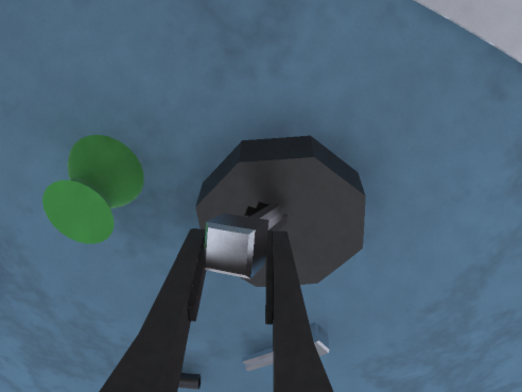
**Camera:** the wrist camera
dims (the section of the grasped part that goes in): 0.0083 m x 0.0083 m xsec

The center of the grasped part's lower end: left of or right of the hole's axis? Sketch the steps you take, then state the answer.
Tip at (274, 216), hole at (260, 215)
Gap along the axis ≈ 2.1 mm
Pushed straight in, it lands at (274, 212)
Its miss has a component of 14.0 px right
Scale that way ≈ 3.1 px/mm
Offset = 14.0 / 3.1 = 4.5 mm
=> right
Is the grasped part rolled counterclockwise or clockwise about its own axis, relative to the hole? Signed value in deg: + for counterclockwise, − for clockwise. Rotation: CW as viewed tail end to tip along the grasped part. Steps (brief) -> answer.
Across its tip, its midline runs from (273, 229) to (275, 204)
Matched to the hole, that would run from (270, 228) to (279, 205)
So it's rolled about 17° counterclockwise
=> 17
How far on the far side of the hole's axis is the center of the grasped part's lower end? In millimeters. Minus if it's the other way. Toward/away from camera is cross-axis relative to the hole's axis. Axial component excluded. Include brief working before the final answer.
Tip at (274, 216), hole at (260, 215)
Gap along the axis ≈ 2.1 mm
Pushed straight in, it lands at (274, 212)
Its miss has a component of 2.8 px closer to the camera
Scale that way ≈ 2.42 px/mm
Offset = 2.8 / 2.42 = 1.2 mm
=> -1.2
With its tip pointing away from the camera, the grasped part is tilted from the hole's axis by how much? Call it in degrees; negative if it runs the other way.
26
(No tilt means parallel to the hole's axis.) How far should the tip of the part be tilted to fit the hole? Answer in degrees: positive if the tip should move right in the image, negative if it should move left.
-15°
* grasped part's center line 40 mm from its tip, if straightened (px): (273, 314)
